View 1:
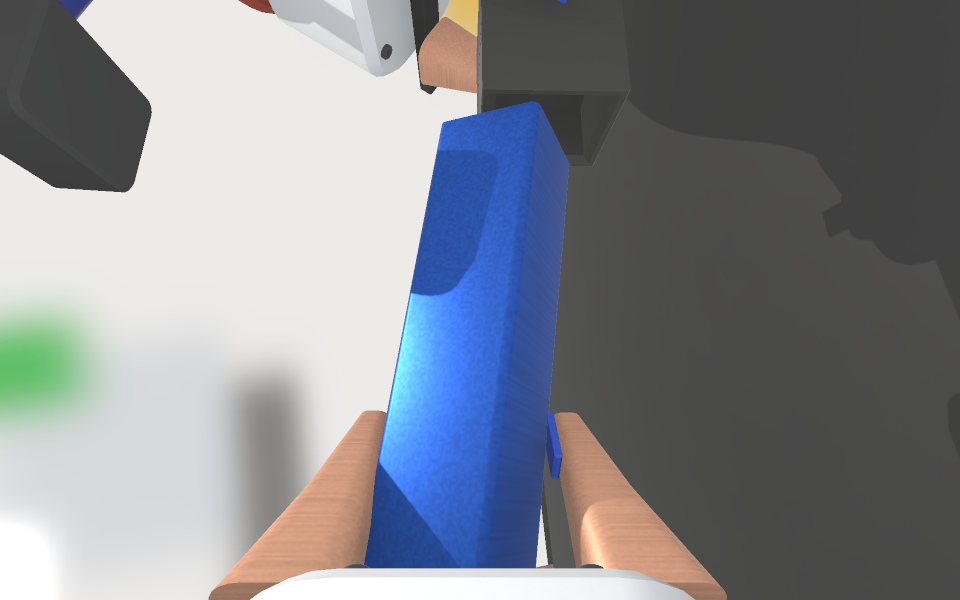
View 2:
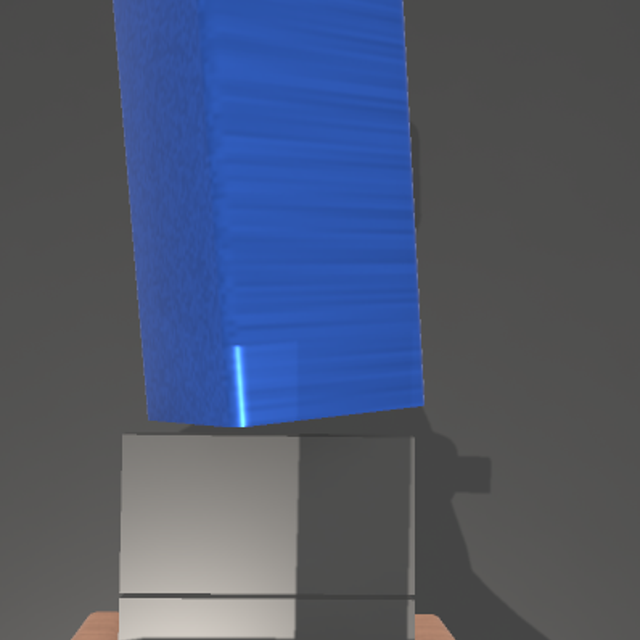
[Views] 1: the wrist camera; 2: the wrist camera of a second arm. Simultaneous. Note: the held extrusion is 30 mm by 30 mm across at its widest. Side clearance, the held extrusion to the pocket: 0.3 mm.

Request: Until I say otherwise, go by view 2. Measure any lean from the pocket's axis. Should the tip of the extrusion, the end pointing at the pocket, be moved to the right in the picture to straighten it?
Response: No
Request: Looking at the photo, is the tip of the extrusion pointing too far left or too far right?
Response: It's pointing too far right.
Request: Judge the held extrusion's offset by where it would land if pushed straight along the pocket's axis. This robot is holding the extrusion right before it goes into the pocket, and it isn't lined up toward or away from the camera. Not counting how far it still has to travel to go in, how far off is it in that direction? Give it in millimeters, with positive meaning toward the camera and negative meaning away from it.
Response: +11 mm
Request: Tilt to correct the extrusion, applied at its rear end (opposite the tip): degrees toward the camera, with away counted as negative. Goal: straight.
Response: -8°
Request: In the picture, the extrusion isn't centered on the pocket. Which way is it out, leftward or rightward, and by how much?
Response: Rightward, 2 mm
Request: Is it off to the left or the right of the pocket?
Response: right
